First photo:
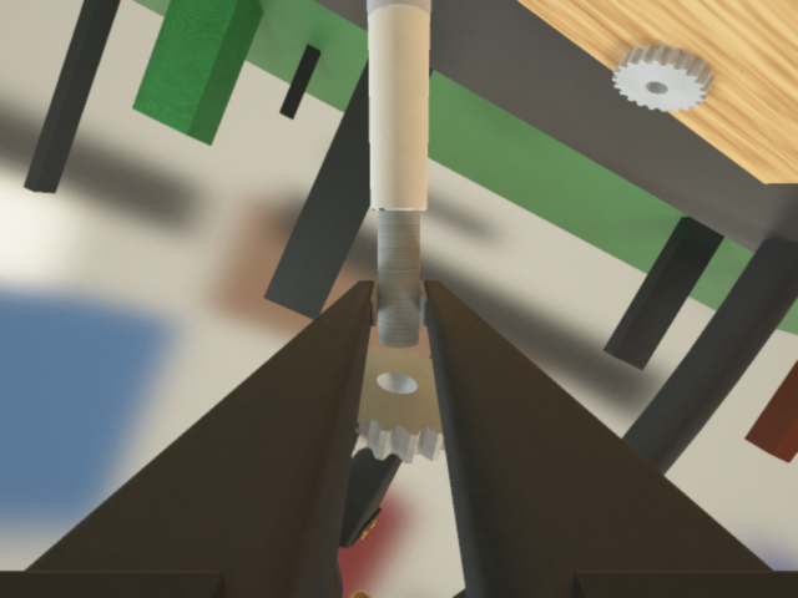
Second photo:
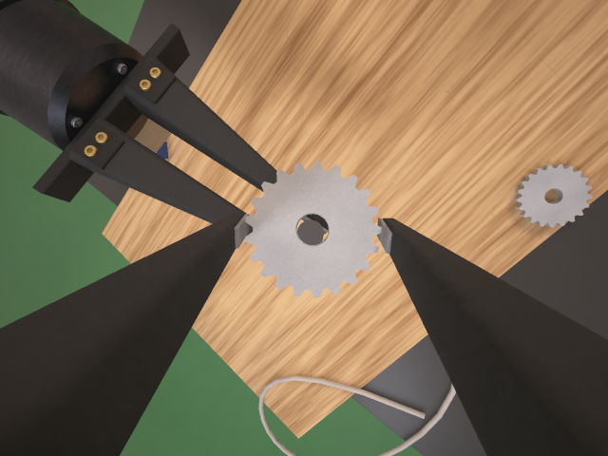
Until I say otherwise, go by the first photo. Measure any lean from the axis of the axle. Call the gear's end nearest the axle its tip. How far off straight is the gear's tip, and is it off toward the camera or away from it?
5.9°, toward the camera

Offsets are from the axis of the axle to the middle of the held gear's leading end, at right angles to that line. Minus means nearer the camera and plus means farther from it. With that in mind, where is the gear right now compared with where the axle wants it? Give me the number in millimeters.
+1.6 mm

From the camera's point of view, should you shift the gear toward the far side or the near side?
The near side

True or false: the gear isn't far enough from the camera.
False

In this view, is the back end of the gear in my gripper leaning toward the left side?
Yes
